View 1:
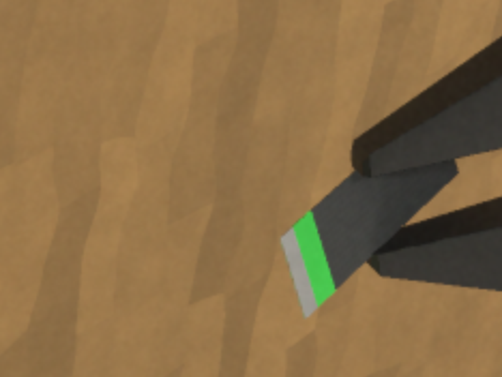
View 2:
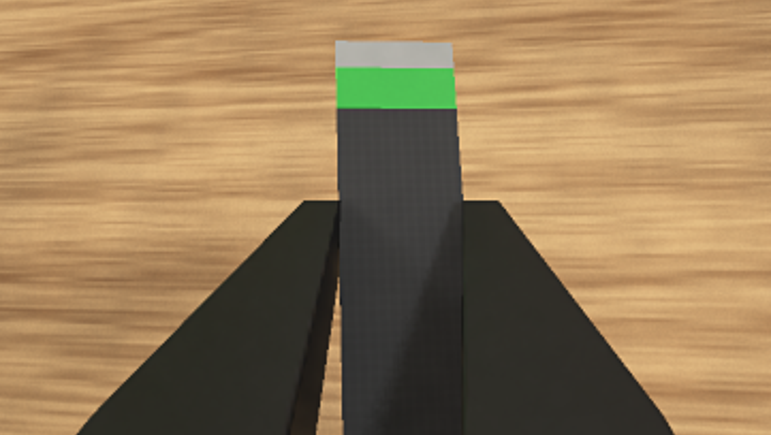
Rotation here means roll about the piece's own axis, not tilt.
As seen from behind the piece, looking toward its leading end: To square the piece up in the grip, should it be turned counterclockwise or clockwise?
counterclockwise
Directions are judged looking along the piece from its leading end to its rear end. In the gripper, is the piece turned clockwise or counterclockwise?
counterclockwise
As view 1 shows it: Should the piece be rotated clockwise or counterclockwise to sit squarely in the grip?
clockwise
